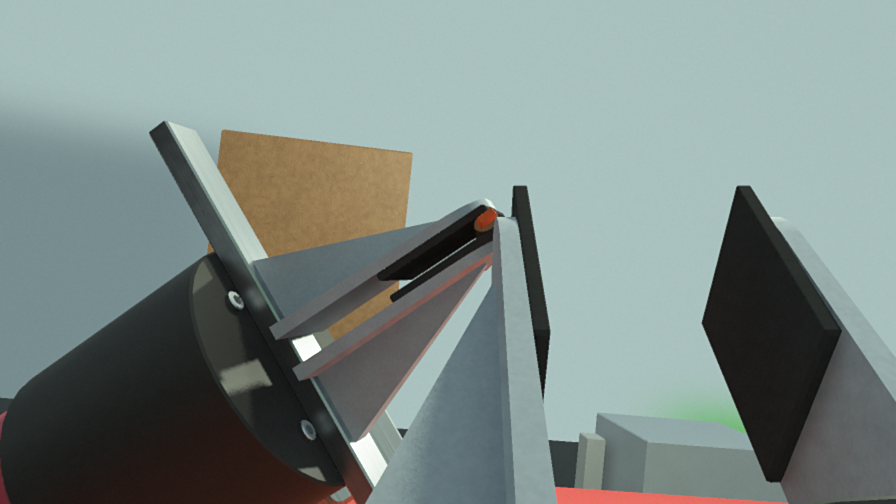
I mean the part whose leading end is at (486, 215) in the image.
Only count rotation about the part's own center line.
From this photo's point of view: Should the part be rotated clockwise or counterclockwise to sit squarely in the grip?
Clockwise

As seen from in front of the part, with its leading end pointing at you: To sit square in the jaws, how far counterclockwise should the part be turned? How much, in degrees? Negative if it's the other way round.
-6

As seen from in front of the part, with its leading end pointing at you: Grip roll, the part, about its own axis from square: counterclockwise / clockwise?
Counterclockwise
